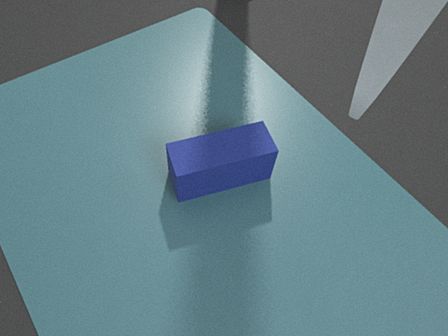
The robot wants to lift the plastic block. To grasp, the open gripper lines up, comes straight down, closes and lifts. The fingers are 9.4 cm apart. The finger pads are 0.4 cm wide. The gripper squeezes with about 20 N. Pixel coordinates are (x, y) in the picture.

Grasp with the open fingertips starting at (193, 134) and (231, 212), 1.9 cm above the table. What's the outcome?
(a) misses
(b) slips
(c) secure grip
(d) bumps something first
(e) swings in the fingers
c
